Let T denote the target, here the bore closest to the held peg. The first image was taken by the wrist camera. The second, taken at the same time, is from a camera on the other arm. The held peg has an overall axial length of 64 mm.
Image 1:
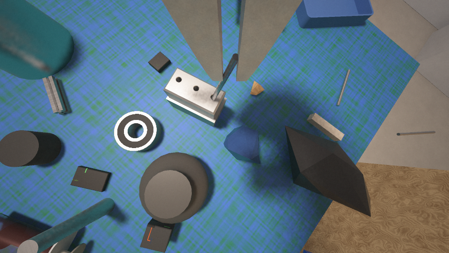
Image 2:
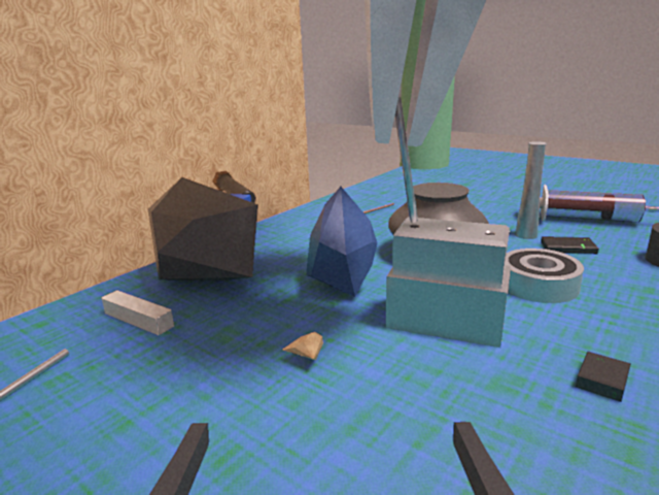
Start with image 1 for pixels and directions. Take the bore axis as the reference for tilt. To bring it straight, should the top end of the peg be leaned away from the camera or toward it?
Lean it 1.9 degrees toward the camera.
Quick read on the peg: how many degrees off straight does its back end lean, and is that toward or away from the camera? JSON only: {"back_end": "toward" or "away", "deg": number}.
{"back_end": "away", "deg": 1.9}
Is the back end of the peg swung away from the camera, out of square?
Yes
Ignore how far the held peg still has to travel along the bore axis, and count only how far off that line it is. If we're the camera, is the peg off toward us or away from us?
toward us
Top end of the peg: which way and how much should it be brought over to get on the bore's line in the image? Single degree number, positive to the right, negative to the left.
-9.3°
